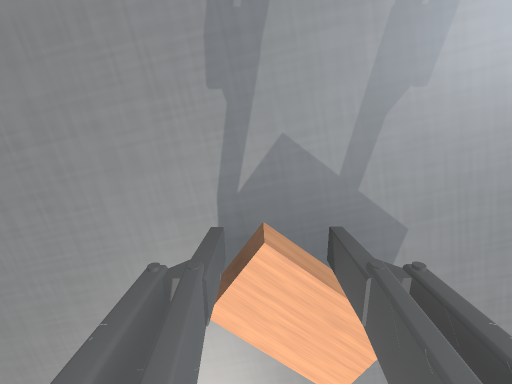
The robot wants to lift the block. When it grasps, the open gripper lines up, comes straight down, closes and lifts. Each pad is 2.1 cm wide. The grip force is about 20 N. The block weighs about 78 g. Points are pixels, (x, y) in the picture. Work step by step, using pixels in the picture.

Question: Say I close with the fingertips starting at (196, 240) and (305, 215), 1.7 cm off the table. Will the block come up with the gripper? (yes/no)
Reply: Way in: clear.
The fingers overlap it by 1.1 cm from their tips.
They only catch its edge, so the first finger pushes it aside.
Answer: no
